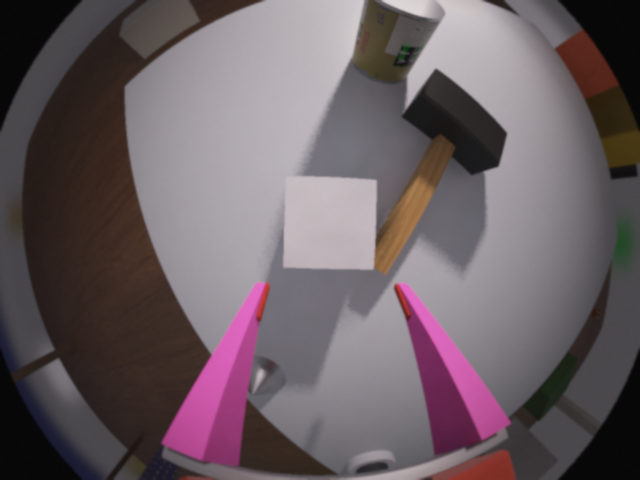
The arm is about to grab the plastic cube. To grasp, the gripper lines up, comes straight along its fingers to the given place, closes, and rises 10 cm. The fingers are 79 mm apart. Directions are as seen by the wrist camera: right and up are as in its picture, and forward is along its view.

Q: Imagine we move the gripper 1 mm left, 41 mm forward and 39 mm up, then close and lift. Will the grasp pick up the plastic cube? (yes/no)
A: yes

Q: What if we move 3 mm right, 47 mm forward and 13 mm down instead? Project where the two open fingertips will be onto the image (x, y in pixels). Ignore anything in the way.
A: (286, 289) and (378, 289)

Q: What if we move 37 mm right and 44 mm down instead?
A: (329, 348) and (434, 338)

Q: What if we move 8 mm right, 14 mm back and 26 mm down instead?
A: (278, 333) and (409, 330)

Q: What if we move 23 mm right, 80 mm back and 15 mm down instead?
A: (288, 395) and (507, 357)

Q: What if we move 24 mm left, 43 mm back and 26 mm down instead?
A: (208, 350) and (371, 360)

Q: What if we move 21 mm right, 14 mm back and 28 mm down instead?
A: (301, 336) and (427, 329)

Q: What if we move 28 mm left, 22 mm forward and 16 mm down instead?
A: (242, 298) and (347, 301)
